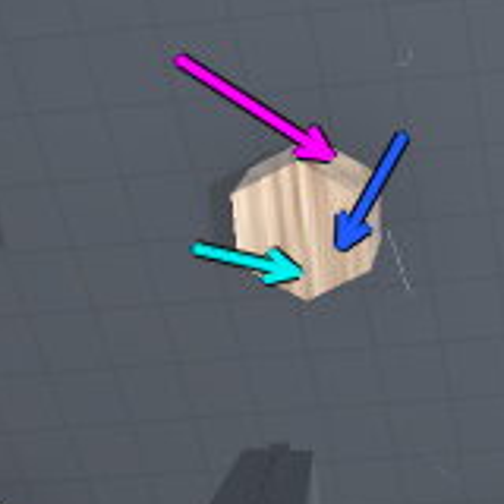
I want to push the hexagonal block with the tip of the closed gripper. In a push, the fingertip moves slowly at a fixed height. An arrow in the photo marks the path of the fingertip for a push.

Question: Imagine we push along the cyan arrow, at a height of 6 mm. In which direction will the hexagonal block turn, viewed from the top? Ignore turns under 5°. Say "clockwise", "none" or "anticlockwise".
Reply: anticlockwise
